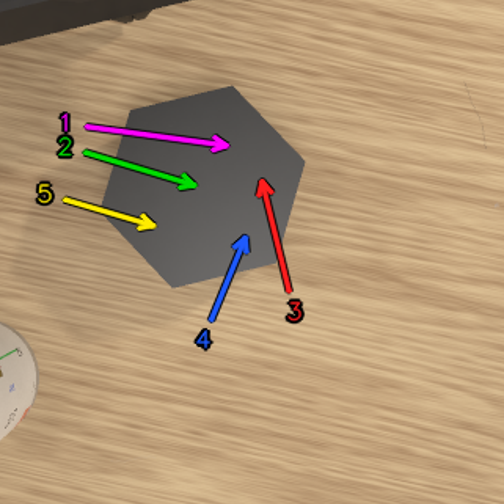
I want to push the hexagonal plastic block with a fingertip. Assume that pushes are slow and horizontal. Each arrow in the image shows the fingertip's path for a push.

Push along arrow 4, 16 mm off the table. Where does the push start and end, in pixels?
From (211, 319) to (245, 237)

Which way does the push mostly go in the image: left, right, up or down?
up

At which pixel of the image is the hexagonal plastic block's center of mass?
(204, 189)

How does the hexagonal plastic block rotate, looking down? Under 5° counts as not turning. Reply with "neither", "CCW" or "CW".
CCW
